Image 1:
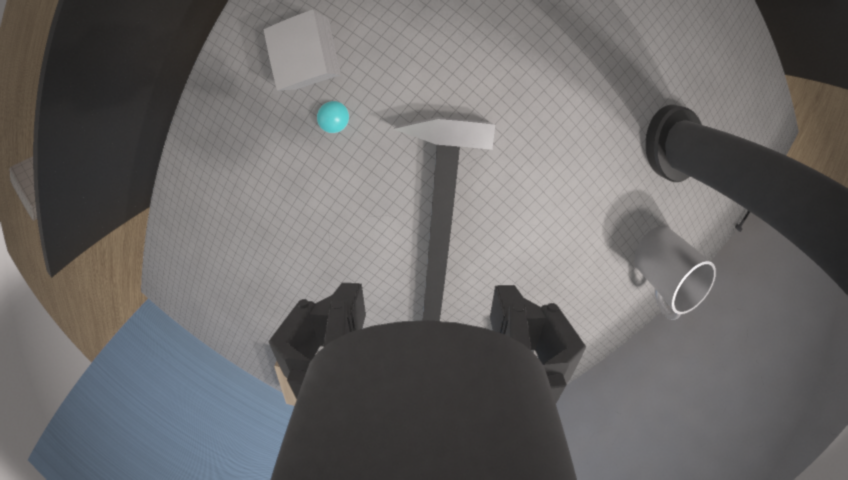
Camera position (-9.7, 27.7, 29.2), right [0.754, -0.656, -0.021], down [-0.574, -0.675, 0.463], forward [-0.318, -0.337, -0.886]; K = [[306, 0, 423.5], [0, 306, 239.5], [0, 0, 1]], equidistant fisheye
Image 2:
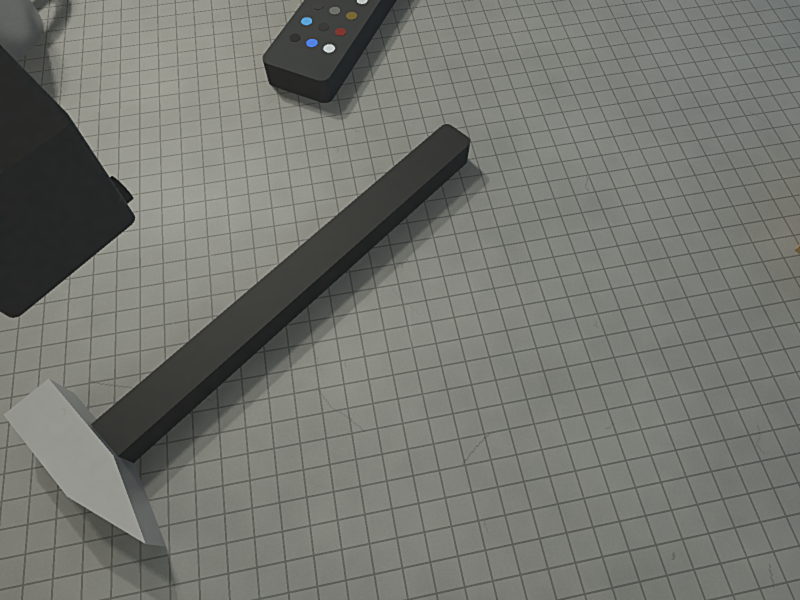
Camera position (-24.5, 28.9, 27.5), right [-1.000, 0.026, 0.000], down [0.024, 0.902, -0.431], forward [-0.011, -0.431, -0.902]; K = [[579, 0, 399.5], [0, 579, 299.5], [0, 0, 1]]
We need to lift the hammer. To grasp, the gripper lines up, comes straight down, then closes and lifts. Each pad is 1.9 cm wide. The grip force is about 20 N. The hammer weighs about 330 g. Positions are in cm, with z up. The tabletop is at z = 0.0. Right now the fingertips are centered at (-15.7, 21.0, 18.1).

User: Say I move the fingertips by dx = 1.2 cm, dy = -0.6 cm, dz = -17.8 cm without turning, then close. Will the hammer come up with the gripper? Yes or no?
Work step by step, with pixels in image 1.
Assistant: Open fingertips: (412, 181) and (473, 182)
Their height above the table: 0.3 cm
Way in: clear.
The fingers overlap it by 1.4 cm from their tips.
Width at the pads: 2.1 cm
Once gripped, the pads press on it head-on.
Weight: about 330 g
Center of mass: (450, 152), 3.1 cm horizontally from the middle of where it's gripped
The pads can hold that.
Answer: Yes
